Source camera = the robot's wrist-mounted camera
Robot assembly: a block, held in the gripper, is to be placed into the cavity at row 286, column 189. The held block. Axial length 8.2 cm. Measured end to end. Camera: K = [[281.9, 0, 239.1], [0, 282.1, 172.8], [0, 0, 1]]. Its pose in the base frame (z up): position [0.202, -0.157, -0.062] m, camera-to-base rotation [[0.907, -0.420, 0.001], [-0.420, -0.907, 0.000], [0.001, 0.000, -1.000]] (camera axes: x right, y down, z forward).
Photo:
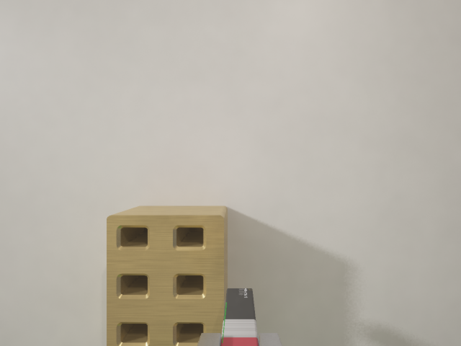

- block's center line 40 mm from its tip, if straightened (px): [239, 334]

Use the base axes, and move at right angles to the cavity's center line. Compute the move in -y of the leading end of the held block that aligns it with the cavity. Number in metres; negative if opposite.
-0.018

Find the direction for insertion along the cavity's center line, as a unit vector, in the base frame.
[0.00, 0.00, -1.00]
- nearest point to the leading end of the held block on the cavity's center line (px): [189, 287]

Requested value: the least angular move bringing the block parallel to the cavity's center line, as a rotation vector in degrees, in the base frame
[0, 0, 0]

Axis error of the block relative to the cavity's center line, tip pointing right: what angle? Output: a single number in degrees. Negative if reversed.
0
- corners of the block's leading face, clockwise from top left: [226, 288], [252, 288], [252, 305], [226, 305]
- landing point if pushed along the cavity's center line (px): [239, 296]
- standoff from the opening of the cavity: 0.001 m
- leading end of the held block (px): [239, 297]
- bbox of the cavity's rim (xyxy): [175, 276, 203, 296]

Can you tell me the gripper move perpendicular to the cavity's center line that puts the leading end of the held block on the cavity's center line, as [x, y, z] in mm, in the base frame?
[-25.2, 18.3, 0.0]

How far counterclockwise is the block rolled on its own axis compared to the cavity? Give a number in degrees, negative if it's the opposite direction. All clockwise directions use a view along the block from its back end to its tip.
0
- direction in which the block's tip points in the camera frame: [0.00, 0.00, 1.00]
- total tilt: 0°
